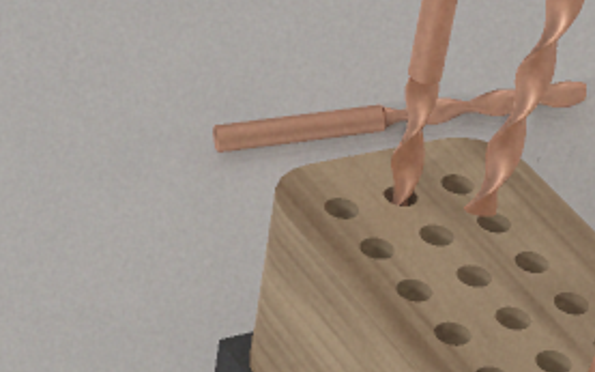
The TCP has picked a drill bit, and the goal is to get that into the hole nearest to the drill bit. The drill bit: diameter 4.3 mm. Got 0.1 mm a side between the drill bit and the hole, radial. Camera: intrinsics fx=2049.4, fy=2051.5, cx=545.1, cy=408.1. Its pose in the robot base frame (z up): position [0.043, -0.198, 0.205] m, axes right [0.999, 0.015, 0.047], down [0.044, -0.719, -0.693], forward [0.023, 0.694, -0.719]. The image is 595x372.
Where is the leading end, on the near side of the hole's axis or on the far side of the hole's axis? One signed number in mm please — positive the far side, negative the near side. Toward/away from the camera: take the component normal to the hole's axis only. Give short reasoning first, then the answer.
Leading end at (479, 211), hole at (474, 276)
Gap along the axis ≈ 10.0 mm
Pushed straight in, it lands at (464, 276)
Its miss has a component of 2.8 px to the near side
Scale that way ≈ 4.68 px/mm
Offset = 2.8 / 4.68 = 0.6 mm
Answer: -0.6
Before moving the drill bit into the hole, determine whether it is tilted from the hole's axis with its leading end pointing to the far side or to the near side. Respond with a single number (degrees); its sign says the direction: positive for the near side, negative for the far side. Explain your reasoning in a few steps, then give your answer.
If it were straight, the drill bit would be seen about 56° from end-on
It's seen about 58° from end-on
Its rear end leans 58 - 56 = 2° to the far side, so its leading end points to the near side
Answer: 2
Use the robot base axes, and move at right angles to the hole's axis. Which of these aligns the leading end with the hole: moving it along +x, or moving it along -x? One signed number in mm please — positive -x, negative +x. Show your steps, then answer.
Move right ≈ 1.1 mm, along [0.98, -0.11, -0.15]
Move to the far side ≈ 0.6 mm, along [0.09, 0.99, -0.13]
x: 1.1 × 0.98 + 0.6 × 0.09 = 1.1 mm
Answer: -1.1
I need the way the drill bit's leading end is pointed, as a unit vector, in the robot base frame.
[-0.29, -0.12, -0.95]
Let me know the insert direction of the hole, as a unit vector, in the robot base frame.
[-0.16, -0.11, -0.98]
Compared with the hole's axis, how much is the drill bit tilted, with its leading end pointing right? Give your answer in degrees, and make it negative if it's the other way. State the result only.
-8
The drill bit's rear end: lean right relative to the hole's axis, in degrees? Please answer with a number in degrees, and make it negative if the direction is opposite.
8
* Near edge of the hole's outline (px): (471, 286)
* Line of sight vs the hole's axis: 54 deg
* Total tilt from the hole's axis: 8 deg
